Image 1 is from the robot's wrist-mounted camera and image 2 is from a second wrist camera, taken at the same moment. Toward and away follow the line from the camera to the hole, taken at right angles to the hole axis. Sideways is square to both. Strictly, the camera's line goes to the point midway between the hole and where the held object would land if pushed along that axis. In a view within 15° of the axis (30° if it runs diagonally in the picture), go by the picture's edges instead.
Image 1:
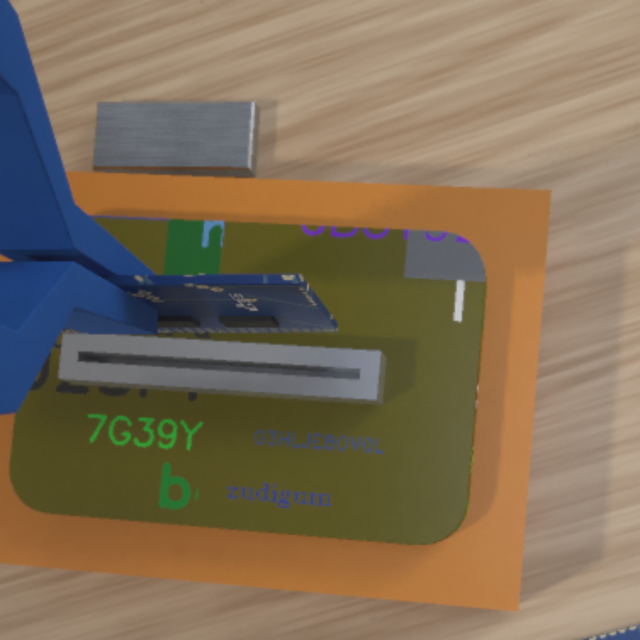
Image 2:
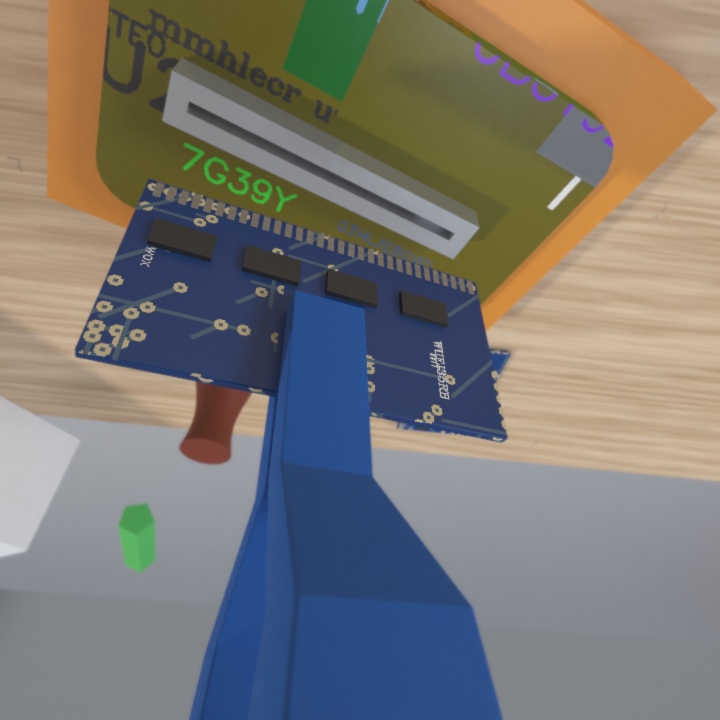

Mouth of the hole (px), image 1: (216, 365)
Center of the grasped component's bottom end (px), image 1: (171, 328)
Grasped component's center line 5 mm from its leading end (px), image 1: (161, 323)
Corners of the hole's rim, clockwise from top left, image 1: (80, 350), (358, 368), (357, 379), (79, 361)
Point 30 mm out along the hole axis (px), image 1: (154, 331)
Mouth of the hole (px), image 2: (332, 178)
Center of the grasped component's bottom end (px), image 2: (328, 238)
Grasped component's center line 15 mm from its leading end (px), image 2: (326, 297)
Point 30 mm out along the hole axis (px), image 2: (319, 262)
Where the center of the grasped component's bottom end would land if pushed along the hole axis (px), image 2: (338, 172)
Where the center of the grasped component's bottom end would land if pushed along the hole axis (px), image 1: (219, 356)
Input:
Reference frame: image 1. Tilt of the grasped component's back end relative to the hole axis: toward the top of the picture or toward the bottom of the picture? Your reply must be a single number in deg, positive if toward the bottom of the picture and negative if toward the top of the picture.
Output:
+1
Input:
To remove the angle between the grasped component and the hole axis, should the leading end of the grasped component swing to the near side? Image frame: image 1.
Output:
Yes
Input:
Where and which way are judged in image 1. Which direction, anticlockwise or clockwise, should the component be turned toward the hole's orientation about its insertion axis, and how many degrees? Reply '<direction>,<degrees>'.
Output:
clockwise,5
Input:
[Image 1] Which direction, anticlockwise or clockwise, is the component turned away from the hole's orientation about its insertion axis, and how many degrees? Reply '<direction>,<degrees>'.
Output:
anticlockwise,5
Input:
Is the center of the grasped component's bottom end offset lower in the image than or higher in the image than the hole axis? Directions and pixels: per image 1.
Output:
Higher
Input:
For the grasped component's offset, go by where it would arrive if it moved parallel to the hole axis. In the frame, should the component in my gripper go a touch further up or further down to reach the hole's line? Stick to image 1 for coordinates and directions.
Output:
down
